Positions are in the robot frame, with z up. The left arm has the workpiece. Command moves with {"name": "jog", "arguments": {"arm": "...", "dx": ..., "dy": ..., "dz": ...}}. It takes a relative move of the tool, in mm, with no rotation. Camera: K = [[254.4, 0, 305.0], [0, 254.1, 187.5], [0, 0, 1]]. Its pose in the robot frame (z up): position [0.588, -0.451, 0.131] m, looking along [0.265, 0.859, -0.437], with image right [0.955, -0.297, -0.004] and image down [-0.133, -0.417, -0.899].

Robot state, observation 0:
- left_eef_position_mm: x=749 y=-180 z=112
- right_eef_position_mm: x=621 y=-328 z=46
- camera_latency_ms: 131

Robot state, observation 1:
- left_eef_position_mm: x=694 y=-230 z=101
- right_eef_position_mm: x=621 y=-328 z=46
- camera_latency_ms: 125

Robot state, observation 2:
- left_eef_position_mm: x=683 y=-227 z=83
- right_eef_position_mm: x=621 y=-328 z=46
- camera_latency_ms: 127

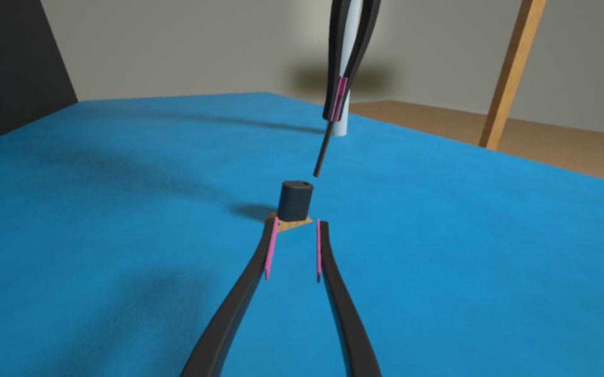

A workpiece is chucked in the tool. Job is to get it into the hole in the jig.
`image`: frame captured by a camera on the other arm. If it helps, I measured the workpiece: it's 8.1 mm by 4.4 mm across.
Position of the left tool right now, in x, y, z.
x=683 y=-227 z=83
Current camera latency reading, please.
127 ms
